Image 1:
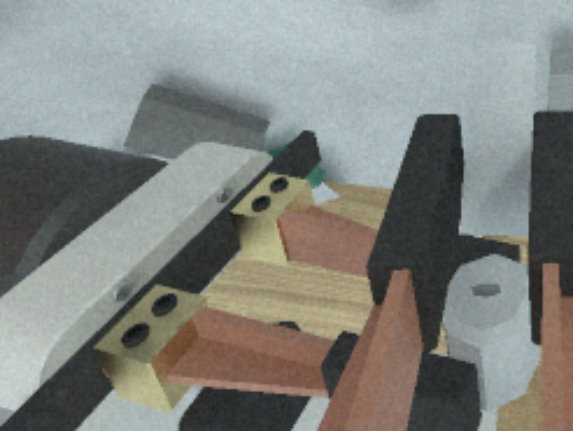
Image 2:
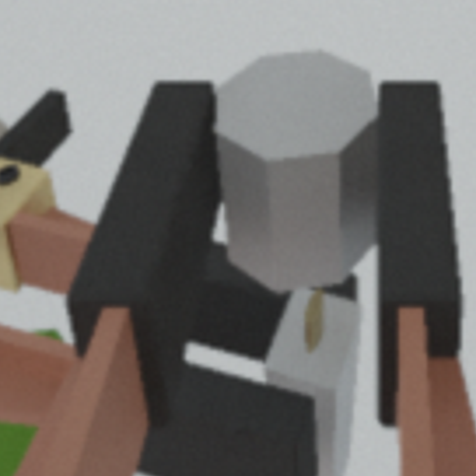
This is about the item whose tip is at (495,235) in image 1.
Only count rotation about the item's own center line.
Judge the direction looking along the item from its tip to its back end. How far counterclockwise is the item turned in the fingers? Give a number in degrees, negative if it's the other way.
0
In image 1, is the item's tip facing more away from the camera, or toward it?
Away
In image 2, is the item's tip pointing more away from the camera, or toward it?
Toward
